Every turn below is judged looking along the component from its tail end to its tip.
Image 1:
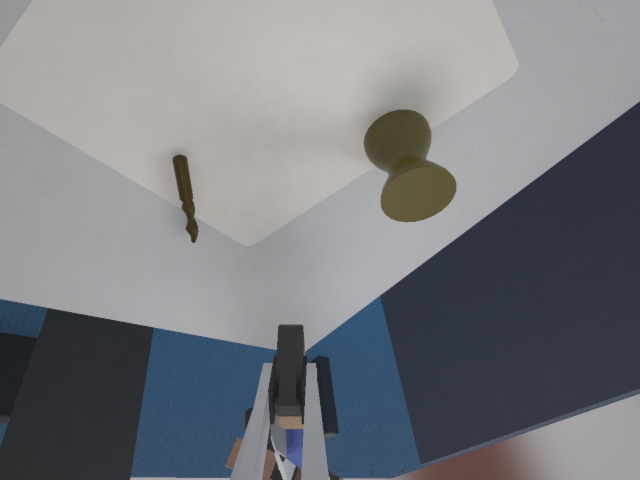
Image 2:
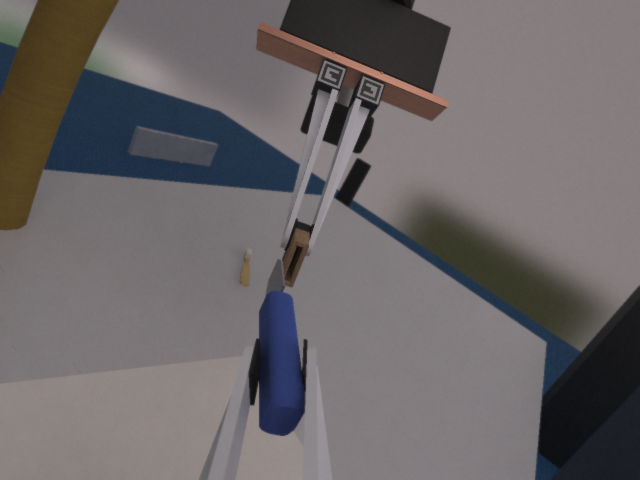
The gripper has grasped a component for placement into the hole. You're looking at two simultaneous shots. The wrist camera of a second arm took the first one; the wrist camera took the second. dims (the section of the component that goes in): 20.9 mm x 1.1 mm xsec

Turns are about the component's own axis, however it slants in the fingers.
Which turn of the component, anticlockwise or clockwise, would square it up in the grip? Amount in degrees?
22° anticlockwise
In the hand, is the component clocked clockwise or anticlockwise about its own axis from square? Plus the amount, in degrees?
22° clockwise
